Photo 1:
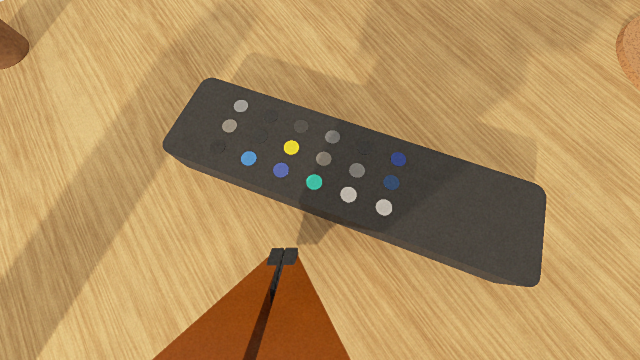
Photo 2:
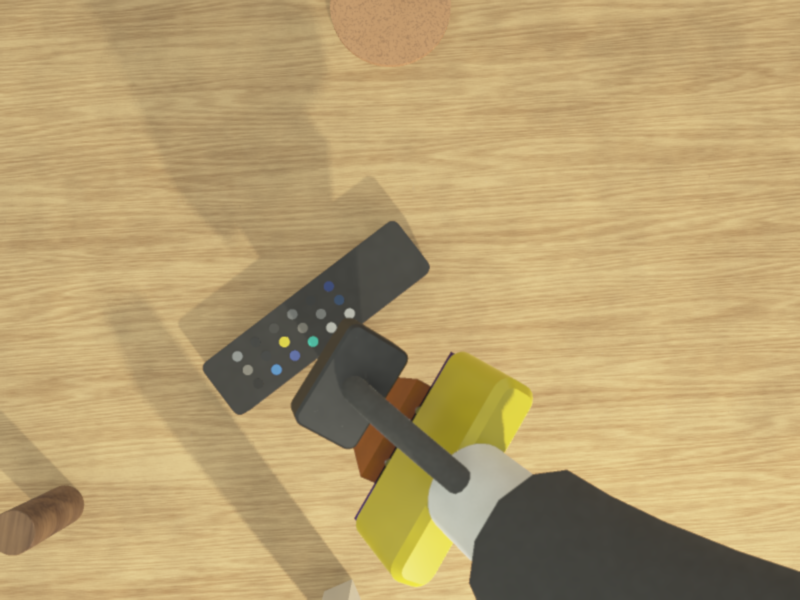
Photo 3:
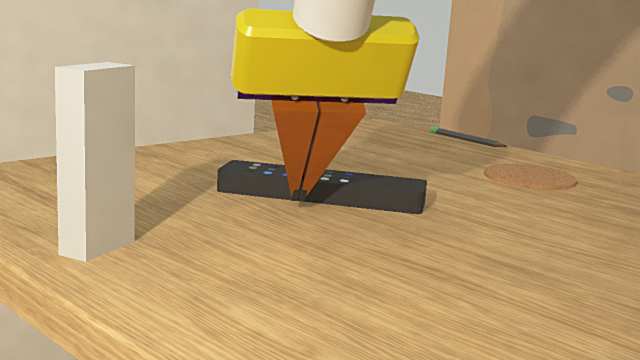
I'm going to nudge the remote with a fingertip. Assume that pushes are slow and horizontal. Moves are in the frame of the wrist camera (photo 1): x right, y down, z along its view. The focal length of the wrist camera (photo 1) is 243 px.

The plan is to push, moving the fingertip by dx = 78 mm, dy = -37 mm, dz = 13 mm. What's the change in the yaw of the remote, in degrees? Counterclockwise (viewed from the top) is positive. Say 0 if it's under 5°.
24
